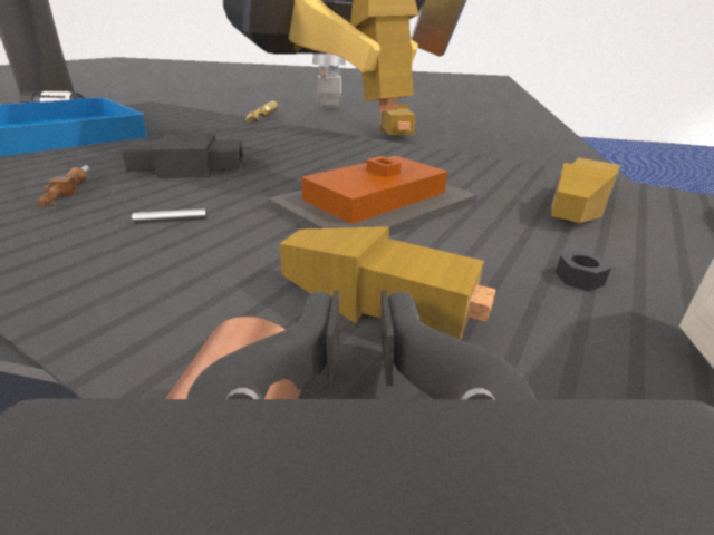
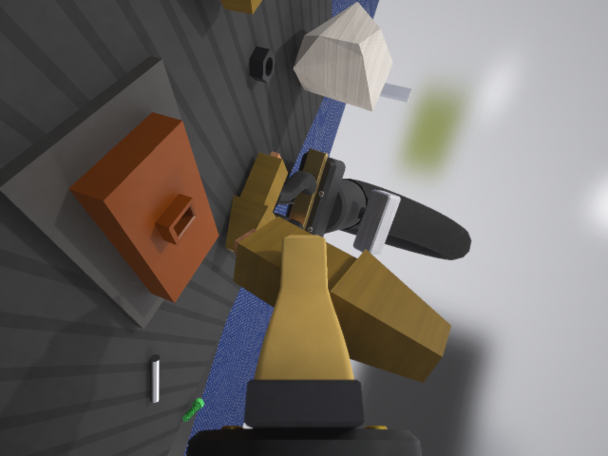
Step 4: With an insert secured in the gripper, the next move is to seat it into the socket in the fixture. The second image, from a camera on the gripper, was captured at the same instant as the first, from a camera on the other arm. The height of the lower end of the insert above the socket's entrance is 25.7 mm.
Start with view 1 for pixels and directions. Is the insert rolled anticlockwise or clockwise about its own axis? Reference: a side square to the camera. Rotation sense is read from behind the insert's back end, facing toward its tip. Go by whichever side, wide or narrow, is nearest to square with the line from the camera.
Anticlockwise

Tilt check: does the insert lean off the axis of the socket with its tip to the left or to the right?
Right

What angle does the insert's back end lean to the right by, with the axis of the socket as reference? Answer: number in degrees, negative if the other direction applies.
-7.9

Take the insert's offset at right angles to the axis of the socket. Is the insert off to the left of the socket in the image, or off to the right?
It's off to the right.

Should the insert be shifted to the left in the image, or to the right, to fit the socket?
It should be shifted to the left.

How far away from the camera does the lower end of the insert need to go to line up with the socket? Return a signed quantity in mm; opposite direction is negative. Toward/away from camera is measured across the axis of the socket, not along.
-1.8

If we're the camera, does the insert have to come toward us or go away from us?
toward us

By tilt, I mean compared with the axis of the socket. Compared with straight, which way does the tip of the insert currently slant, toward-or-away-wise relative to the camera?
Toward the camera

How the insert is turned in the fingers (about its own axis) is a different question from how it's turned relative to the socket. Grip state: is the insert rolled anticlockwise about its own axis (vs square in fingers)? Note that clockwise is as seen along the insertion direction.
No

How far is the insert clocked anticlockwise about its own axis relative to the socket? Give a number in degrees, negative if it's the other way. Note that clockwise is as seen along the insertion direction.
-21.7
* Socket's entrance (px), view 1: (383, 160)
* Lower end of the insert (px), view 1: (388, 110)
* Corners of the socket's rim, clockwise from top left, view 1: (372, 159), (380, 157), (395, 162), (386, 164)
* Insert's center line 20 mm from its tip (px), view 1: (386, 68)
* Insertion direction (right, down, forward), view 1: [-0.03, 0.86, 0.50]
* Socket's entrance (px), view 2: (185, 221)
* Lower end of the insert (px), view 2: (243, 240)
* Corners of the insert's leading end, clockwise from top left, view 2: (235, 240), (252, 228), (251, 240), (233, 252)
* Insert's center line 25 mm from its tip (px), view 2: (300, 273)
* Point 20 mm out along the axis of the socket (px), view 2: (231, 237)
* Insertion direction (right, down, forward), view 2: [-0.93, -0.30, 0.20]
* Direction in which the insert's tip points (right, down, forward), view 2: [-0.84, -0.44, 0.33]
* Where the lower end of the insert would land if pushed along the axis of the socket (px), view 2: (183, 219)
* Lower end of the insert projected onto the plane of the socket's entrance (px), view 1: (385, 160)

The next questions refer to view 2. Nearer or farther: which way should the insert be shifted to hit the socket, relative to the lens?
Farther

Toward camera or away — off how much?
2.0 mm toward the camera.

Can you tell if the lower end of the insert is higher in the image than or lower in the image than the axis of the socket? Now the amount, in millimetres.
Higher, 0.5 mm
